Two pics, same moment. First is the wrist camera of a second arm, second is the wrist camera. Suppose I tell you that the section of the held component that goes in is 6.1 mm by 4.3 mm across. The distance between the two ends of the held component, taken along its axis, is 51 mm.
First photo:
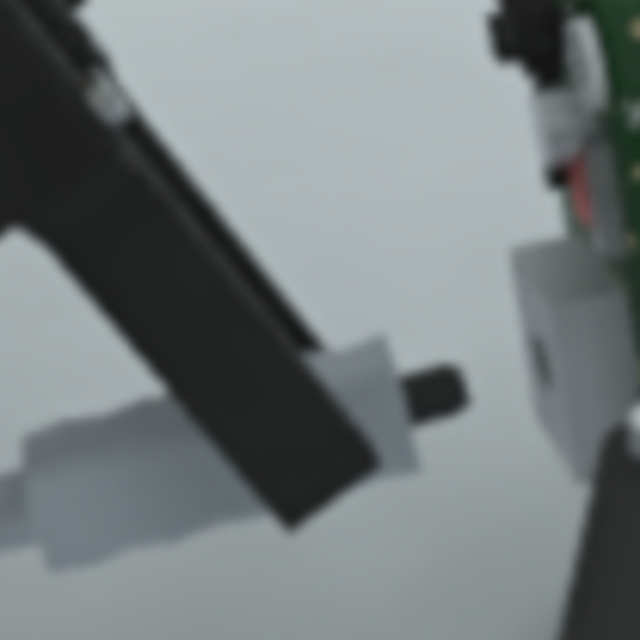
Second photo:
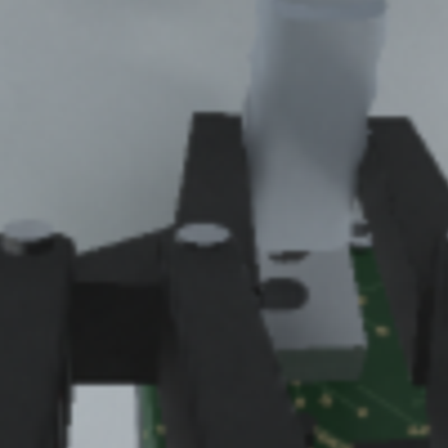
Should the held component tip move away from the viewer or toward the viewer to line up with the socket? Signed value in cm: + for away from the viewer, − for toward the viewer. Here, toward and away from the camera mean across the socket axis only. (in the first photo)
0.0
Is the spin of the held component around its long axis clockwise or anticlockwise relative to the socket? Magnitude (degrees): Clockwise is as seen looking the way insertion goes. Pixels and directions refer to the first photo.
anticlockwise, 2°
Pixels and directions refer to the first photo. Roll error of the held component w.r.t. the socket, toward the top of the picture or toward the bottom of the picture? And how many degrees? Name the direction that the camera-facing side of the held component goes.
up, 2°
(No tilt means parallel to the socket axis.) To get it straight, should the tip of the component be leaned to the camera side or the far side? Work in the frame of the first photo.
Lean it 4° to the far side.
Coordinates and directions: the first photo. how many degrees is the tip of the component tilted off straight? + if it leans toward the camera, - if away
+4°
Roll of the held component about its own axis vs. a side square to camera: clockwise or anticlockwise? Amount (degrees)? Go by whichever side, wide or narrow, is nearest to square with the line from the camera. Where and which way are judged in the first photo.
Unclear from this view: somewhere between 48° clockwise and 6° clockwise. I'd look again from closer, or from another side.
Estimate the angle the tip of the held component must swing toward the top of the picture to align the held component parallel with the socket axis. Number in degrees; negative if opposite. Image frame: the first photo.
-3
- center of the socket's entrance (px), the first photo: (542, 364)
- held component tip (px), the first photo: (465, 385)
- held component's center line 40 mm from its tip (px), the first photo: (14, 509)
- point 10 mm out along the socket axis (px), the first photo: (433, 388)
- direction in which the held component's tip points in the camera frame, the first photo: [0.95, -0.24, 0.21]
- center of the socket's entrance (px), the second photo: (280, 294)
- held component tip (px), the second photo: (285, 253)
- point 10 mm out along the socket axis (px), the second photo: (287, 239)
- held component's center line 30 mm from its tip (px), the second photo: (316, 52)
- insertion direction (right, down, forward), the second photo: [-0.03, 0.77, 0.64]
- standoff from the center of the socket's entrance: 0.7 cm
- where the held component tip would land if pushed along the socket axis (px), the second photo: (281, 292)
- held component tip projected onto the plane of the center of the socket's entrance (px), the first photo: (542, 367)
